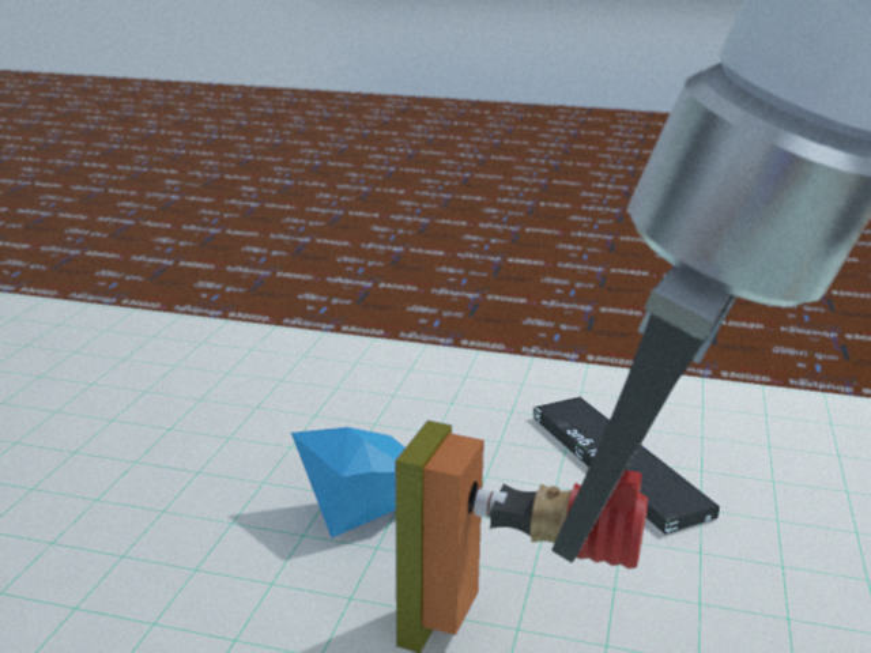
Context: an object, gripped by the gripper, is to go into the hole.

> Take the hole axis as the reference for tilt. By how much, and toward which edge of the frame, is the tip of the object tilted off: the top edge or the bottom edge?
2° toward the bottom edge
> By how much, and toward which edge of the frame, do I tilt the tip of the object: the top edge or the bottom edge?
2° toward the top edge
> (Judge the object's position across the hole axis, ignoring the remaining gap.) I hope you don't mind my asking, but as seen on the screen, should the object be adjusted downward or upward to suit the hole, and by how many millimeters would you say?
Upward, 1 mm
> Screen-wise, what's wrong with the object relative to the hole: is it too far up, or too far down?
It's too far down on the screen.
